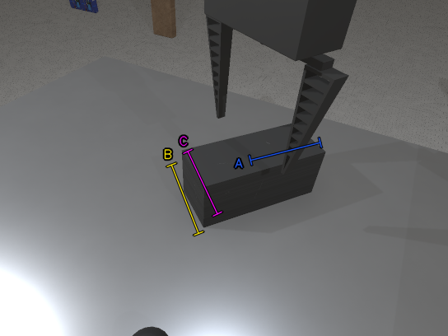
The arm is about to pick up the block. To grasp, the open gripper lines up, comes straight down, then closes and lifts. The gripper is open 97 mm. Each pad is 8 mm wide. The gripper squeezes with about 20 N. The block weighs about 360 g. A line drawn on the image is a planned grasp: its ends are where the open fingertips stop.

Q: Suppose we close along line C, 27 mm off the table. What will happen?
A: It's held firmly, and lifts cleanly.
